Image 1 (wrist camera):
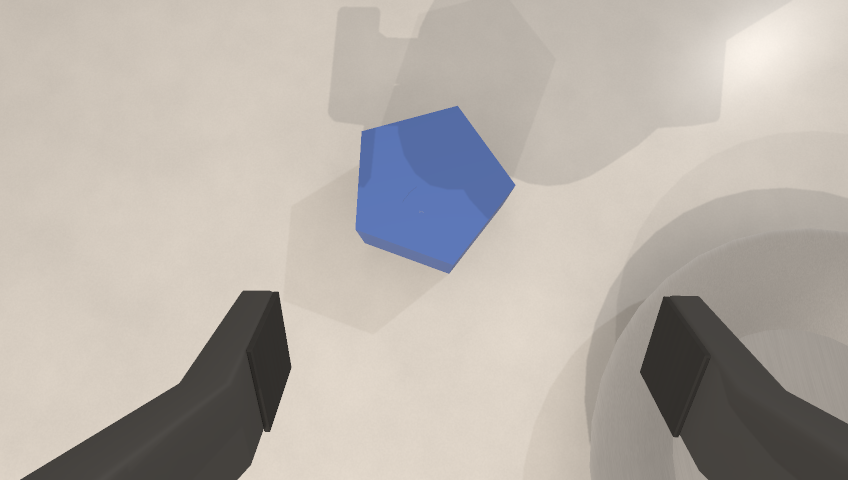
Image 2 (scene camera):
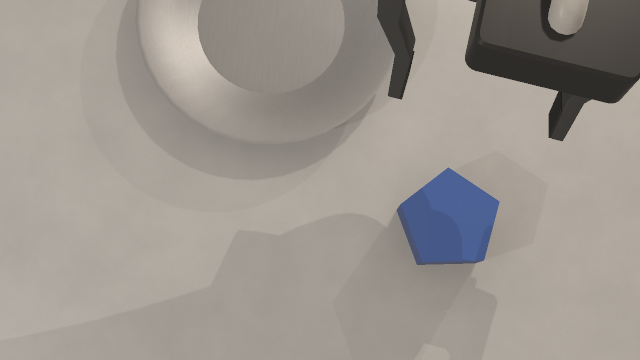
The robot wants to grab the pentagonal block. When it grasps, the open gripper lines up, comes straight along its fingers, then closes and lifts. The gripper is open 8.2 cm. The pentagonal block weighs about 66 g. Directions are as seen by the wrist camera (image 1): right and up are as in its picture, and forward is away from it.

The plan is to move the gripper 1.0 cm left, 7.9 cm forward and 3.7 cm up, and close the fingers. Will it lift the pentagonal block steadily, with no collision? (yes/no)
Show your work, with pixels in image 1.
Open fingertips: (318, 196) and (531, 199)
Their height above the table: 2.3 cm
Way in: clear.
The fingers overlap it by 1.8 cm from their tips.
Width at the pads: 5.8 cm
Once gripped, the pads press on it head-on.
Weight: about 66 g
Center of mass: (428, 192)
The pads can hold that.
Answer: yes

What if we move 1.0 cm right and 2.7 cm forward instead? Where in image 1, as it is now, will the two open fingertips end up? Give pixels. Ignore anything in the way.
(347, 312) and (640, 316)

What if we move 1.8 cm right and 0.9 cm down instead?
(367, 369) and (732, 374)

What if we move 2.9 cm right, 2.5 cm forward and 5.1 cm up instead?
(416, 131) and (713, 134)
